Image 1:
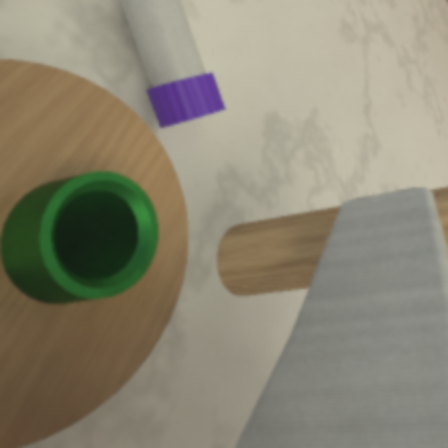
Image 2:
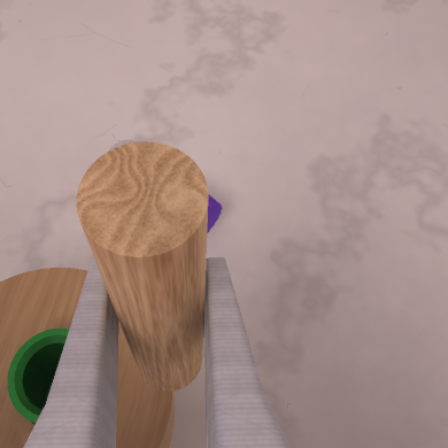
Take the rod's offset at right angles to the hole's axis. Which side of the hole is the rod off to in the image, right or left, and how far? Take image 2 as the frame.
Right, 25.3 mm
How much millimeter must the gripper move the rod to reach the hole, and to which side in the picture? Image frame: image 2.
25.3 mm to the left
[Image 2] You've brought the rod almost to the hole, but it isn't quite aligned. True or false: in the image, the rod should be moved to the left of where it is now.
True
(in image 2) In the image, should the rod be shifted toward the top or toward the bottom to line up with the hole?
Toward the bottom
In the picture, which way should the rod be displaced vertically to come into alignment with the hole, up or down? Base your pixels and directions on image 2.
Down
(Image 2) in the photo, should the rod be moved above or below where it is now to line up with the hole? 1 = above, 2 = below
2
